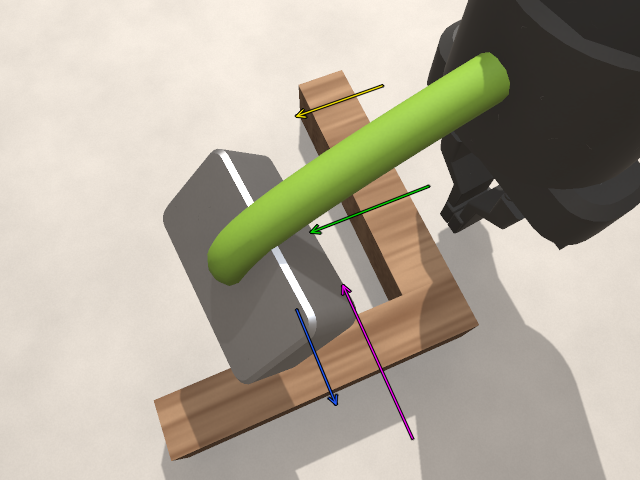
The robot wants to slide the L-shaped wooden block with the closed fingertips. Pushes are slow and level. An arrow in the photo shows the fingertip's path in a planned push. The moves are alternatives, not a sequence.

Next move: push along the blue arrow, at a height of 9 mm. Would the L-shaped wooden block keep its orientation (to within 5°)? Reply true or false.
false

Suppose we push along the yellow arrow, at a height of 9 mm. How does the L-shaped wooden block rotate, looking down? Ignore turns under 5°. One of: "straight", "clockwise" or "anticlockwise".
anticlockwise
